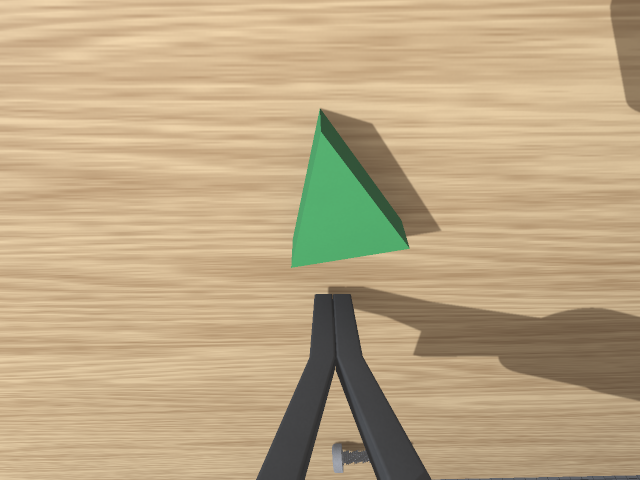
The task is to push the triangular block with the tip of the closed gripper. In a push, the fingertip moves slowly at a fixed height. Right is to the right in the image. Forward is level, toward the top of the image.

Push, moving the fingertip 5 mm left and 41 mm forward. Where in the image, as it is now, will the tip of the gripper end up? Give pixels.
(321, 228)

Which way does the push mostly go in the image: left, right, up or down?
up

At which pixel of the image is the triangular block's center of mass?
(340, 209)

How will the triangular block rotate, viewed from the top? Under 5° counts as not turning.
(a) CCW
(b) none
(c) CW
c

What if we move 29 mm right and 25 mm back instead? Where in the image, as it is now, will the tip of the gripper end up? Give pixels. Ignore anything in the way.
(392, 334)

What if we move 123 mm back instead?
(328, 420)
